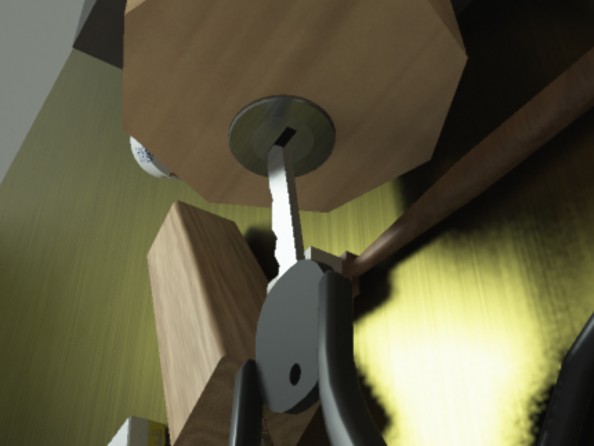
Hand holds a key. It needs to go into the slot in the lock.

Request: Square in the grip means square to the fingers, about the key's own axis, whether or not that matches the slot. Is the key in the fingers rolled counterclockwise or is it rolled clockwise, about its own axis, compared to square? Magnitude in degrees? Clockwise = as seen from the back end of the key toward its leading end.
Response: 0 deg

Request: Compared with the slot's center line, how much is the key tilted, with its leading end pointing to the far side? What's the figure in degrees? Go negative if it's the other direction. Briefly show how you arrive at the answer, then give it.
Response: If it were straight, the key would be seen about 42° from end-on
It's seen about 49° from end-on
Its back end leans 49 - 42 = 7° to the far side, so its leading end points to the near side
Final answer: -7

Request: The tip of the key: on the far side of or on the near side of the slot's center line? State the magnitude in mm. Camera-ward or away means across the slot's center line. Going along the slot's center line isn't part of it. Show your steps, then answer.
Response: Leading end at (275, 149), slot at (282, 141)
Gap along the axis ≈ 4.2 mm
Pushed straight in, it lands at (275, 136)
Its miss has a component of 4.3 px to the near side
Scale that way ≈ 3.38 px/mm
Offset = 4.3 / 3.38 = 1.3 mm
Final answer: near side, 1.3 mm

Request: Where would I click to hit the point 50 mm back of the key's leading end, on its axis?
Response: (300, 353)

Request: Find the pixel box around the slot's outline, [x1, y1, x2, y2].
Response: [267, 126, 297, 155]

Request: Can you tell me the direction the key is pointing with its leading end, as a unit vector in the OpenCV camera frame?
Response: [-0.13, -0.79, 0.61]

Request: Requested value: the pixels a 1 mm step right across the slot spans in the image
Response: 4.5

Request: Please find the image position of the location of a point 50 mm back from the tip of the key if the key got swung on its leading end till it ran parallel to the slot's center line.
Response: (280, 336)
